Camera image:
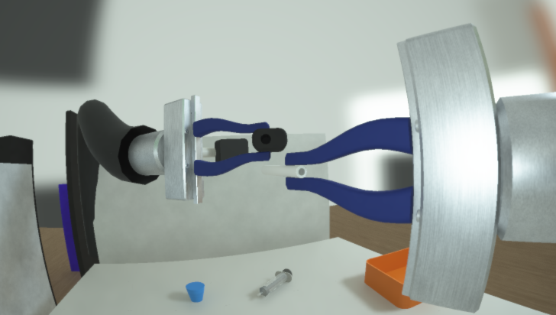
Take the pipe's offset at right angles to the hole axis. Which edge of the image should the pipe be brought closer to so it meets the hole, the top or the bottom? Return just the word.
top
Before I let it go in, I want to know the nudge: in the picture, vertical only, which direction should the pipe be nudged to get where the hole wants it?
Up
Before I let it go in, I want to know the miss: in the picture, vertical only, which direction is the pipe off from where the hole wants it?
Down
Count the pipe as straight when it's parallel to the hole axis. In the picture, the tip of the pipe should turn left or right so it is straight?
right
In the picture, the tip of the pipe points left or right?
left
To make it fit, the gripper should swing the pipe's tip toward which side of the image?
Right
